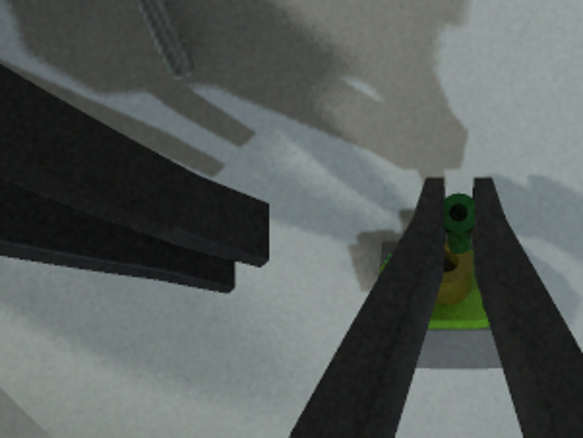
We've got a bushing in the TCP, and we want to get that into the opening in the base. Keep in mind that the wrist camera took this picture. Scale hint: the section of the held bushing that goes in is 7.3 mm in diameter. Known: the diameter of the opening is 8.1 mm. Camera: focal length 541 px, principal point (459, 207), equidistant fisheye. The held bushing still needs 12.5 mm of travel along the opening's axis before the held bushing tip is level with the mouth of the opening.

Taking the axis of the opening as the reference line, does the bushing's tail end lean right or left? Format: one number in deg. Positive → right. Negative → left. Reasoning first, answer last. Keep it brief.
Tip at (459, 241)
20 mm back along its center line: (459, 222)
If it were straight, that would be at (459, 197)
The difference has a component of 1.2 px left
At about 3.88 px/mm, that's 1.2 / 3.88 = 0.3 mm
Its tail end leans asin(0.3 / 20) = 1° that way, so its tip points right
Answer: -1
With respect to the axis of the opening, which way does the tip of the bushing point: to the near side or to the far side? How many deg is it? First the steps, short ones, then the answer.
If it were straight, the bushing would be seen about 35° from end-on
It's seen about 15° from end-on
Its tail end leans 35 - 15 = 20° to the near side, so its tip points to the far side
Answer: 20° to the far side
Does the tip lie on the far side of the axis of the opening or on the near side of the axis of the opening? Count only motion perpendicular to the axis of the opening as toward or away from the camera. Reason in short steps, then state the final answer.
Tip at (459, 241), opening at (446, 261)
Gap along the axis ≈ 12.5 mm
Pushed straight in, it lands at (459, 265)
Its miss has a component of 4.1 px to the near side
Scale that way ≈ 2.71 px/mm
Offset = 4.1 / 2.71 = 1.5 mm
Answer: Near side
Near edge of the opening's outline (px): (446, 272)
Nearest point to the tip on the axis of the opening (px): (445, 237)
